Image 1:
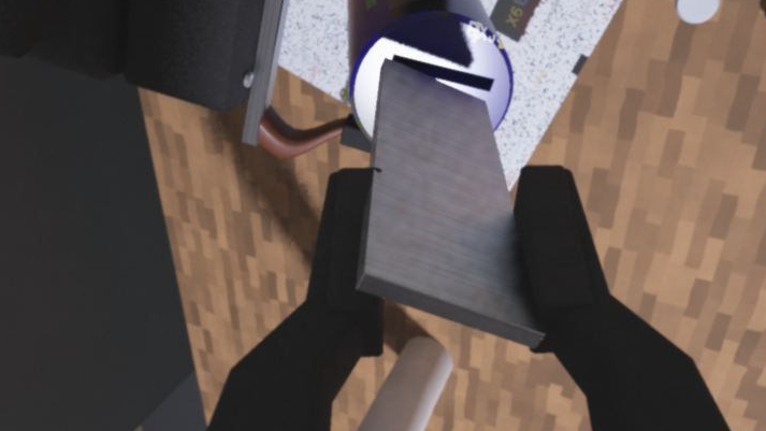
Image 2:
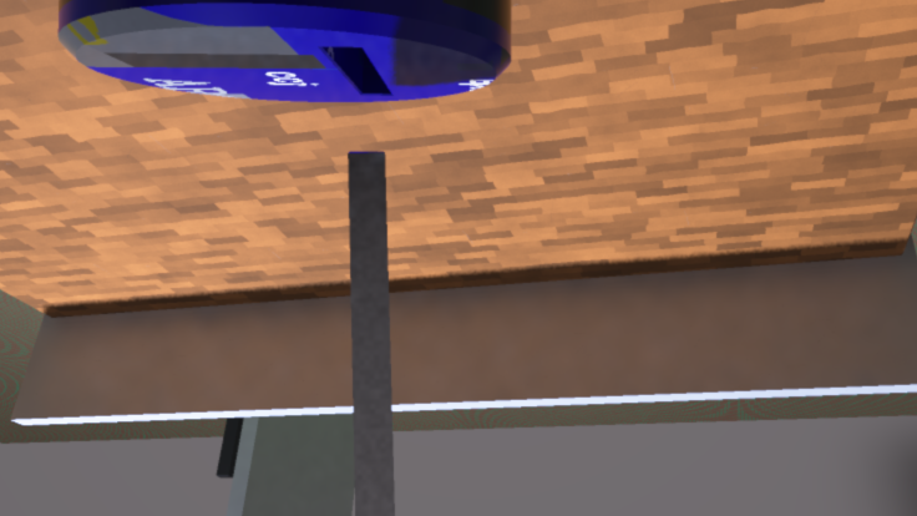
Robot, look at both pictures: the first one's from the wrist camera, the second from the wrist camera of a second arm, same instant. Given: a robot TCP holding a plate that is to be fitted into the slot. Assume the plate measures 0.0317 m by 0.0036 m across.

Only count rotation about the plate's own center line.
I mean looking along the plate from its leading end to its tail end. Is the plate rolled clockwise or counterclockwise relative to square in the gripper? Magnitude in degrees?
counterclockwise, 25.3°

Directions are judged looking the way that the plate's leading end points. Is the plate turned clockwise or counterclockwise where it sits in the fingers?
clockwise

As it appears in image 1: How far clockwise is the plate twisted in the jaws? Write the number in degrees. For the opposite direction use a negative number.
25.3

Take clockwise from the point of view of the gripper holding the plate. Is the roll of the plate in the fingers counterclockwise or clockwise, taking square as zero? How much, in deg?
clockwise, 25.3°
